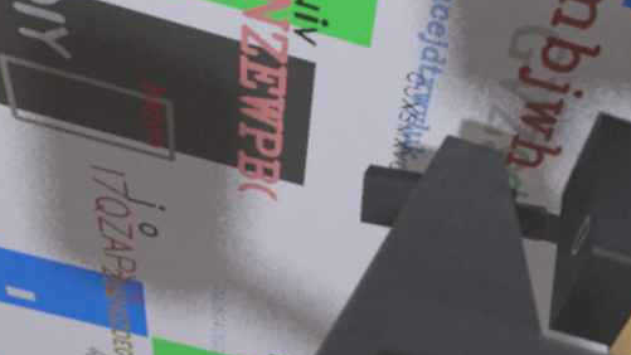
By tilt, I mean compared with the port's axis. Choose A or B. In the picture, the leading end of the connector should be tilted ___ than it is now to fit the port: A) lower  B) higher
A
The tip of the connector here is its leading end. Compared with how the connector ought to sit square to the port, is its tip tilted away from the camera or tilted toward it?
Toward it
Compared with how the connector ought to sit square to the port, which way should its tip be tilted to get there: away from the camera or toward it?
Away from the camera
